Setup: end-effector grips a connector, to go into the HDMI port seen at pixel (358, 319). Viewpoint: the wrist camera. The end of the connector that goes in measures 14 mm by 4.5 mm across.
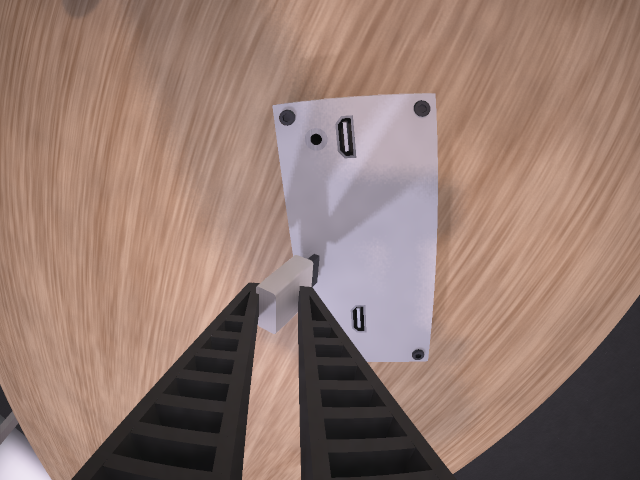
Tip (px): (314, 267)
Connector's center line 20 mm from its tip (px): (288, 290)
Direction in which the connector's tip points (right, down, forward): [0.49, -0.40, 0.77]
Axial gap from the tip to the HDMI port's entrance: 2.3 mm
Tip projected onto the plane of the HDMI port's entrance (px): (315, 265)
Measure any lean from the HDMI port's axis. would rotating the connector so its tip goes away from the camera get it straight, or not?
yes
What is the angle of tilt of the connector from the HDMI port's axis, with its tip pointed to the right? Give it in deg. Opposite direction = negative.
20
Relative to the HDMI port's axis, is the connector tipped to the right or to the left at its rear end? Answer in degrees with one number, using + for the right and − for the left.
-20
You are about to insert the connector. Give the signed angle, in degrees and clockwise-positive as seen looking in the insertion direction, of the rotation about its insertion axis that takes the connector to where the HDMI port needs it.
-12°
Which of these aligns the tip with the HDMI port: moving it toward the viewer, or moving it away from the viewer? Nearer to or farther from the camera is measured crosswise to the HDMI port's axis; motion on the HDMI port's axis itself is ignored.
Away
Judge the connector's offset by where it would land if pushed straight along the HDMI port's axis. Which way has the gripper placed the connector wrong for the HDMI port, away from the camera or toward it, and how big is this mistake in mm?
Toward the camera, 24.1 mm.
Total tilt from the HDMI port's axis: 21°
